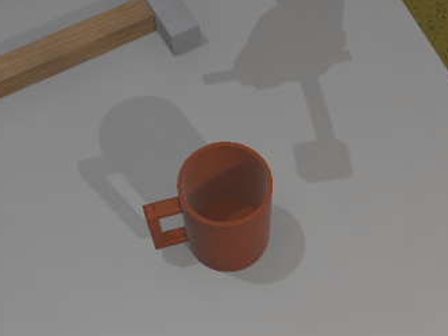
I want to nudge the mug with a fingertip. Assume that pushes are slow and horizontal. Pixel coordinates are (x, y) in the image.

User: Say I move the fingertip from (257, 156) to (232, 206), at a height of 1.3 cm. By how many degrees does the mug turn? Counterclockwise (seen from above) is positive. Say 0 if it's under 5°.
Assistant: 0
